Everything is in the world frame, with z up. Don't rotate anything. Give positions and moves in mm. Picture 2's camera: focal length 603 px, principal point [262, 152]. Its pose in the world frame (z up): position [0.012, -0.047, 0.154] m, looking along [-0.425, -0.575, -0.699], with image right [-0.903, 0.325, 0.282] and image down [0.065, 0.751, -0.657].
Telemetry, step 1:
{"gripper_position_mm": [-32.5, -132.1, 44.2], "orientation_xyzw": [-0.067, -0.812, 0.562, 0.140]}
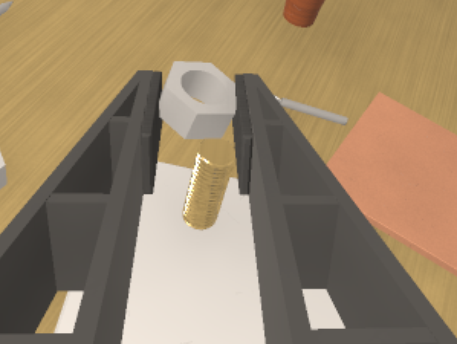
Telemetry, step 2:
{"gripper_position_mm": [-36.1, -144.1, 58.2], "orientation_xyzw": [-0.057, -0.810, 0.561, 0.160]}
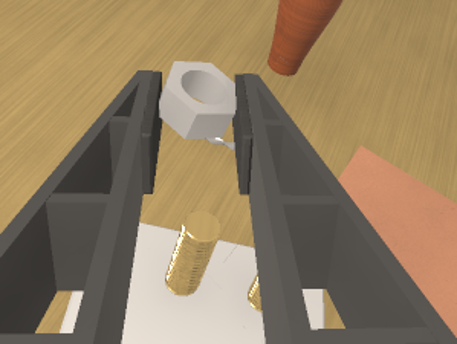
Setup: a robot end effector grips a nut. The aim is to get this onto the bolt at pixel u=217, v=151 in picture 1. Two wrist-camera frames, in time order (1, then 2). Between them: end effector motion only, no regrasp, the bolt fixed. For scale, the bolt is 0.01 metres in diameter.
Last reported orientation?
[-0.057, -0.810, 0.561, 0.160]
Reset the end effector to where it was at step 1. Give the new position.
[-32.5, -132.1, 44.2]
